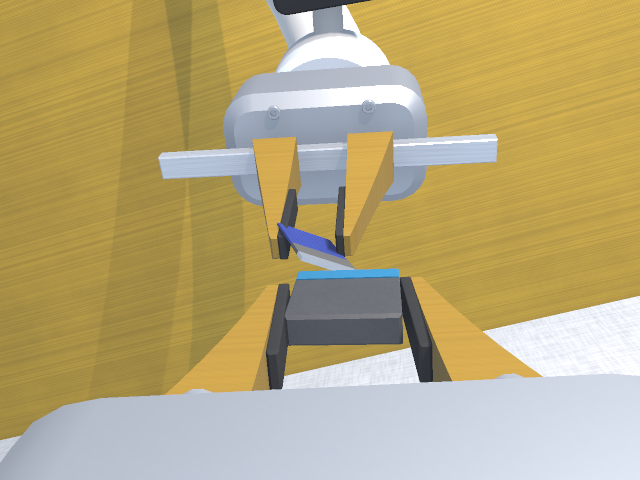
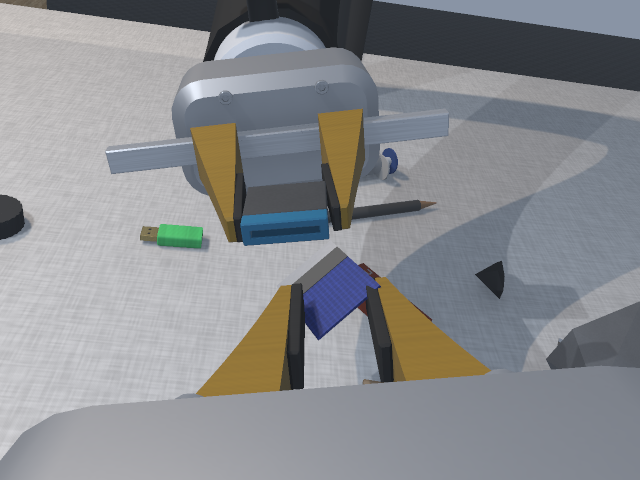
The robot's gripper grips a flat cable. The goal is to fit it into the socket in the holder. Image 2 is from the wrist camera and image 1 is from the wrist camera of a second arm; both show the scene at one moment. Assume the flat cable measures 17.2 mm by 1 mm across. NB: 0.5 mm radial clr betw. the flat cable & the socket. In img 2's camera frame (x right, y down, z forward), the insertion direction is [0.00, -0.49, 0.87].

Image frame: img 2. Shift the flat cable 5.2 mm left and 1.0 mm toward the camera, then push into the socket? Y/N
No. Swing the flat cable's tail end 21° left and 8° away from the camera, pivoting on its leading end. Twist it 28° clockwise, as seen from its tail end. Then make that move, and guide it straight in.
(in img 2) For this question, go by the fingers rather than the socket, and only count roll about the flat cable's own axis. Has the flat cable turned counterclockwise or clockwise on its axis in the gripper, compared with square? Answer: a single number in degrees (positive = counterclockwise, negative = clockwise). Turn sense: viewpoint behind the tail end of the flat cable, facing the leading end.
29
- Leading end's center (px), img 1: (331, 268)
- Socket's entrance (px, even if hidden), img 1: (348, 282)
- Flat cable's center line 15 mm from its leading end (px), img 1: (314, 246)
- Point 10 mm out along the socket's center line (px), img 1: (350, 266)
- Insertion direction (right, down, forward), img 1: [-0.10, 0.33, -0.94]
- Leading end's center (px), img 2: (304, 264)
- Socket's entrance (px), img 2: (285, 232)
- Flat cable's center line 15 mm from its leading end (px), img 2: (328, 290)
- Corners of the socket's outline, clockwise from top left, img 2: (250, 231), (319, 226), (320, 232), (251, 238)
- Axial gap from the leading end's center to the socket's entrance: 13.8 mm
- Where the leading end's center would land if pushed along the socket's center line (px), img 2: (304, 236)
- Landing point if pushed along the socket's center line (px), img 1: (327, 290)
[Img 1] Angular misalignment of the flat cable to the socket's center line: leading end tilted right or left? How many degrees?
23° right
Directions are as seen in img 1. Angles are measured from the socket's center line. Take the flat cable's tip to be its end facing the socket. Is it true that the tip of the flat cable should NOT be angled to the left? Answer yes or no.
no
